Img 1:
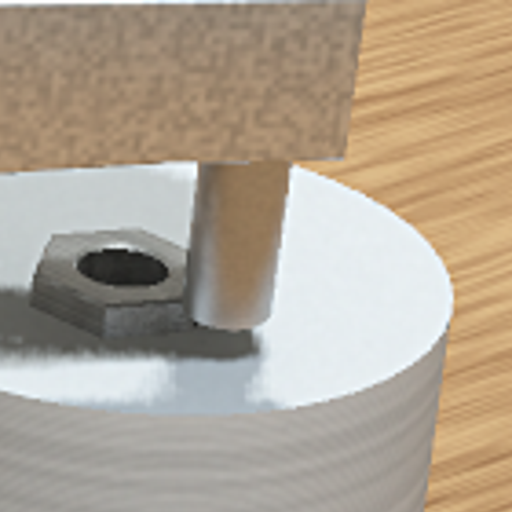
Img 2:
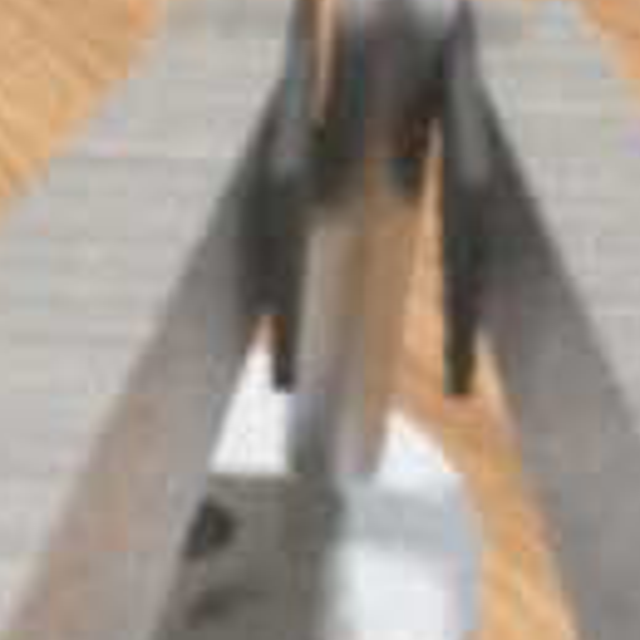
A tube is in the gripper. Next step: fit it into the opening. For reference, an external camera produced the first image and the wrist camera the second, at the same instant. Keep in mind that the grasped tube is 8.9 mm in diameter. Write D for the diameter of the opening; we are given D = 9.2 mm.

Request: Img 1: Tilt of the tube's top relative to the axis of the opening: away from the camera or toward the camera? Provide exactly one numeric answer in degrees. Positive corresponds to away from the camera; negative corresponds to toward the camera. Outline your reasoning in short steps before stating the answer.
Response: If it were straight, the tube would be seen about 64° from end-on
It's seen about 59° from end-on
Its top leans 64 - 59 = 5° toward the camera, so its tip points away from the camera
So: -5

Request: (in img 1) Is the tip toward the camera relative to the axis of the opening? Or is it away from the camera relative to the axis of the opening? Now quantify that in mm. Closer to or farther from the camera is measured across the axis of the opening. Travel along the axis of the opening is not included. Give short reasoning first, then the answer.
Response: Img 1: tip at (226, 305), opening at (123, 265)
Img 2: tip at (331, 455), opening at (179, 522)
Let g be the gap along the axis, d the offset away from img 1's camera, and s the offset to the right in img 1
s ≈ 10.5 mm
In img 1 it looks -2.9 mm out along the axis: 0.9 g + 0.43 d = -2.9
In img 2 it looks 13.1 mm across the axis (right is positive): -0.95 d + 0.32 s = 13.1
Solving: g = 1.7 mm, d = -10.3 mm
So: Toward, 10.3 mm

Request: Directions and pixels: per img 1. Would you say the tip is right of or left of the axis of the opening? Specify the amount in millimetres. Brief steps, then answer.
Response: Tip at (226, 305), opening at (123, 265)
Gap along the axis ≈ 1.7 mm
Pushed straight in, it lands at (225, 321)
Its miss has a component of 107.0 px right
Scale that way ≈ 10.16 px/mm
Offset = 107.0 / 10.16 = 10.5 mm
So: Right, 10.5 mm
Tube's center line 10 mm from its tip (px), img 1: (238, 216)
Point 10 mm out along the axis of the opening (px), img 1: (132, 172)
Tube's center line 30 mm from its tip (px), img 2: (375, 140)
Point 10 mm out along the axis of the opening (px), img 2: (176, 423)
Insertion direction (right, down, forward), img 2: [-0.05, 0.94, 0.34]
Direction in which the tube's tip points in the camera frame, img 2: [-0.14, 0.93, 0.33]
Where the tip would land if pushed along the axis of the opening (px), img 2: (331, 471)
